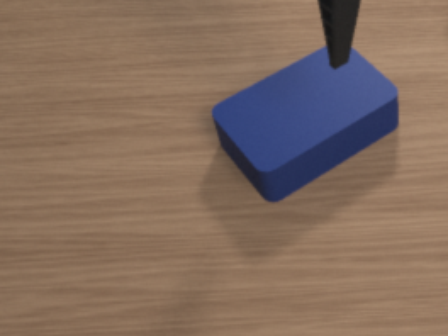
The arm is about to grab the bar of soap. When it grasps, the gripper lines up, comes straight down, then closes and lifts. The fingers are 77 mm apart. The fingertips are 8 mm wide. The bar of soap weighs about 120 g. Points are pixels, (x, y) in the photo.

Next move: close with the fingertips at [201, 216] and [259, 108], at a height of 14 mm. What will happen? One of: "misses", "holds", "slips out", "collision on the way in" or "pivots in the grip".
collision on the way in
